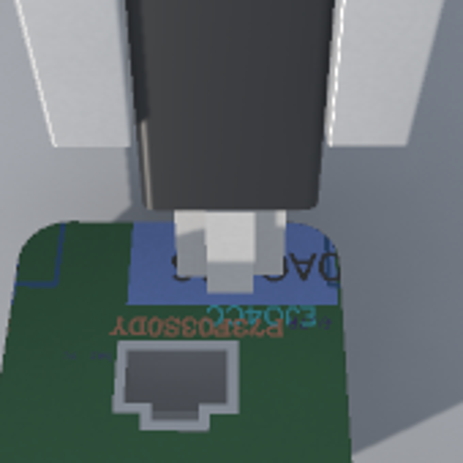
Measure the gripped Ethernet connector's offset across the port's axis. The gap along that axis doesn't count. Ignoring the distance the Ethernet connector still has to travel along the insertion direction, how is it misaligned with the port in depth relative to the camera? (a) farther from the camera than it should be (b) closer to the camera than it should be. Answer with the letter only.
a
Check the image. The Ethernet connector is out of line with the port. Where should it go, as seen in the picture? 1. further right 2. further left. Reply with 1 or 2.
2
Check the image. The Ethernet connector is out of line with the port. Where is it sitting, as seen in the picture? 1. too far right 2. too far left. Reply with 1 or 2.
1
